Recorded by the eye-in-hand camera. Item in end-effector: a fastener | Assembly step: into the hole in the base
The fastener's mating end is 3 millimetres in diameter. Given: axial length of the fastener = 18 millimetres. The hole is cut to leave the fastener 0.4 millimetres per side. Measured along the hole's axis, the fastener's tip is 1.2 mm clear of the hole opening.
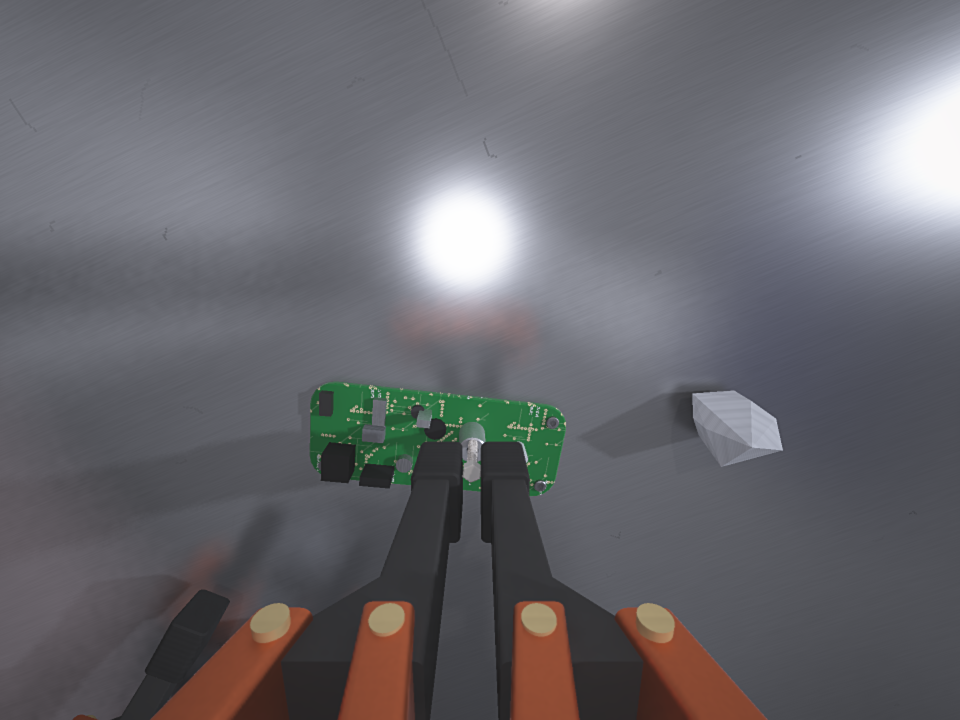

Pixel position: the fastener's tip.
(472, 443)

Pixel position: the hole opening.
(472, 450)

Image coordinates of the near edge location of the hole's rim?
(472, 445)

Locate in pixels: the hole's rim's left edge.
(466, 451)

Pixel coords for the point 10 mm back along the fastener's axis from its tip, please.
(472, 459)

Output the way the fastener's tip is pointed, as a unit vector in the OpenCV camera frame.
[0.00, -0.24, 0.97]

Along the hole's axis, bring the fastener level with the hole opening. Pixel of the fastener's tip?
(472, 441)

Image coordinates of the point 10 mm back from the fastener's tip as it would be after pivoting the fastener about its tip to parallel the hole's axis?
(473, 460)

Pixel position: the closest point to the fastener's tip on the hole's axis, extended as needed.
(472, 452)

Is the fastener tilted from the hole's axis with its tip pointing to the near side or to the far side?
far side

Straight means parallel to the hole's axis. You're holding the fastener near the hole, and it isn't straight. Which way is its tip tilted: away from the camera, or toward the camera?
away

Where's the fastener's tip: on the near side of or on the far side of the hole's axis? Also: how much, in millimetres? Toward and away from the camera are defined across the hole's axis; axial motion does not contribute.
3 mm to the near side

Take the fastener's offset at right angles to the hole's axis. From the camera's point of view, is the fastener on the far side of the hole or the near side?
The near side

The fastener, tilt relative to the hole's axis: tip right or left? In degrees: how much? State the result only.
1.9° right

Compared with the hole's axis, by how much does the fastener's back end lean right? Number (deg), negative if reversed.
-1.9

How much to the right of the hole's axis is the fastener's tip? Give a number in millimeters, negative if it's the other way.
0

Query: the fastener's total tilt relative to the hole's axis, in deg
3.4
